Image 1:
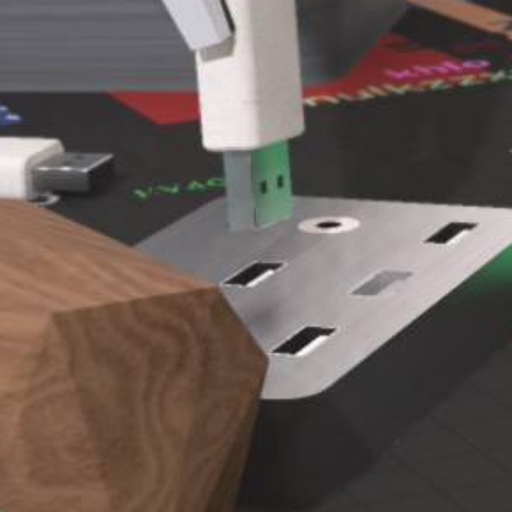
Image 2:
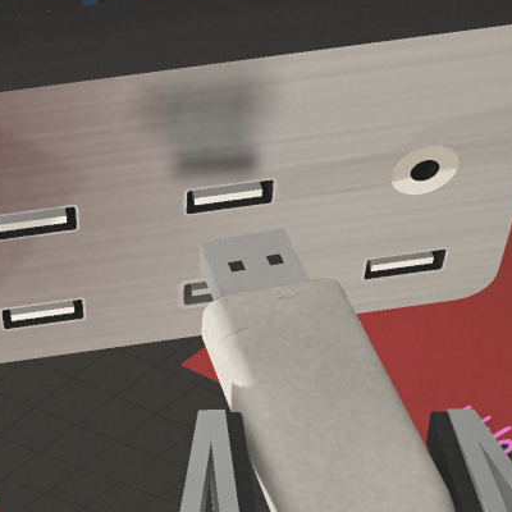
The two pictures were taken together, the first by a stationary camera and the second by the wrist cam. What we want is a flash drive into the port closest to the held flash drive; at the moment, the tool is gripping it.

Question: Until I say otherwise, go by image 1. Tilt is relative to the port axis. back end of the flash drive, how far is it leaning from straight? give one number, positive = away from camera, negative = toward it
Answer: +6°

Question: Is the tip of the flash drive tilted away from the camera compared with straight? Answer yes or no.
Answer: no

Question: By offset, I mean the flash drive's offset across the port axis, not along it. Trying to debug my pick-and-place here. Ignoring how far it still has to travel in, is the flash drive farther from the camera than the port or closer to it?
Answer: Closer

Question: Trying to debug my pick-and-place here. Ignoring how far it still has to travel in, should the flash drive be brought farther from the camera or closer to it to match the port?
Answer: Farther

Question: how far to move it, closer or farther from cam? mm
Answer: farther, 0.8 mm

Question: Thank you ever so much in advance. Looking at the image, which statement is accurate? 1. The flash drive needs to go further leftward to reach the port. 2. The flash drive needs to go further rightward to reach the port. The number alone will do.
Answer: 1

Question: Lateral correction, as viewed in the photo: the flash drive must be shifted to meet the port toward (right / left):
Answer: Left
